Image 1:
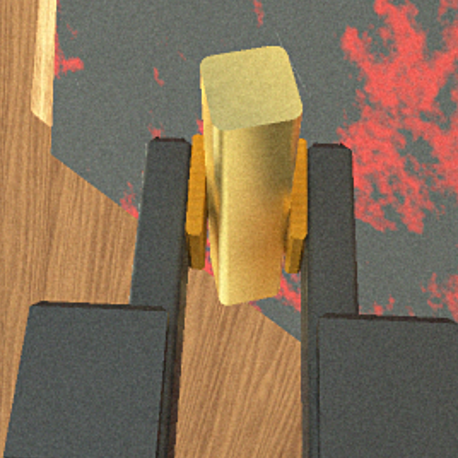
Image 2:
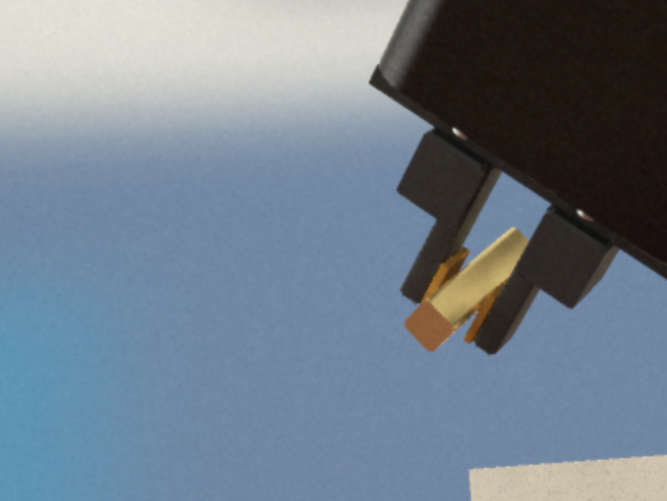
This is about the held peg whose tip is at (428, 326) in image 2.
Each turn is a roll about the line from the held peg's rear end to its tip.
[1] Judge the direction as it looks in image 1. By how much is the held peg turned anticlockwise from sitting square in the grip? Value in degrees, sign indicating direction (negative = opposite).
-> +14
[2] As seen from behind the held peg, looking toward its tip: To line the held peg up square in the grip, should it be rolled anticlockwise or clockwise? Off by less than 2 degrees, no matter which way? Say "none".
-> Clockwise
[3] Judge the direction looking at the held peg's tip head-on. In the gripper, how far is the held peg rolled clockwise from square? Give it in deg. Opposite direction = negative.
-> +14
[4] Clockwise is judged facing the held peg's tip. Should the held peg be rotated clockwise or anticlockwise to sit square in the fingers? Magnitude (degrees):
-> Anticlockwise, 14 degrees
